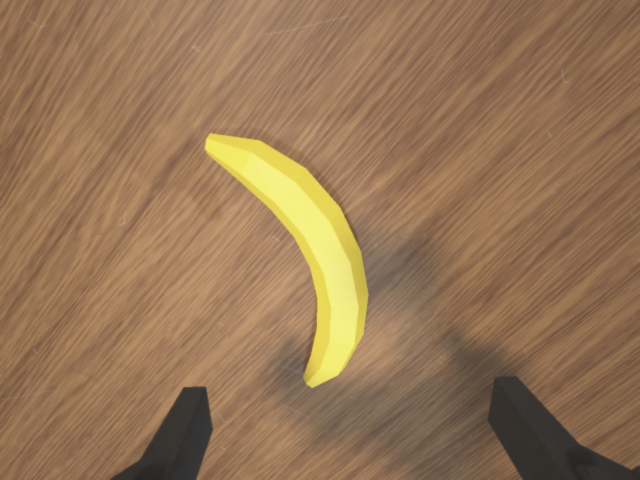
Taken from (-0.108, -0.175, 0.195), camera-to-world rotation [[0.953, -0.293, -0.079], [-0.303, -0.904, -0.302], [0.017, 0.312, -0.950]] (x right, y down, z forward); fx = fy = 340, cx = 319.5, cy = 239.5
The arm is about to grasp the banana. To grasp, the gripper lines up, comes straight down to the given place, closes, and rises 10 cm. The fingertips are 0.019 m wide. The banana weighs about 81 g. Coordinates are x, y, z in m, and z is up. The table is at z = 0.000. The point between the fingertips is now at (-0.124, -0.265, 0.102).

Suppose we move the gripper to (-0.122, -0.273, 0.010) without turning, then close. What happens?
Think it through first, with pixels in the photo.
Open fingertips: (261, 300) and (421, 295)
Their height above the table: 0.010 m
Way in: clear.
The fingers overlap it by 0.016 m from their tips.
Width at the pads: 0.031 m
Once gripped, the pads press on it about 5° from head-on.
Weight: about 81 g
Center of mass: (317, 264), 0.026 m horizontally from the middle of where it's gripped
The pads can hold that.
Answer: It's held firmly, and lifts cleanly.

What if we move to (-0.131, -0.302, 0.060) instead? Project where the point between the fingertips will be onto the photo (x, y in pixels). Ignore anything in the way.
(348, 400)

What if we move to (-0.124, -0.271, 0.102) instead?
(355, 417)

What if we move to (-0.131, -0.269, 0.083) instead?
(332, 382)

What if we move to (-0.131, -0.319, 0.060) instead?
(359, 425)

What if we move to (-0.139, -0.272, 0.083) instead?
(314, 392)

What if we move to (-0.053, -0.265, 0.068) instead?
(503, 300)

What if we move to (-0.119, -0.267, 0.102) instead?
(367, 405)
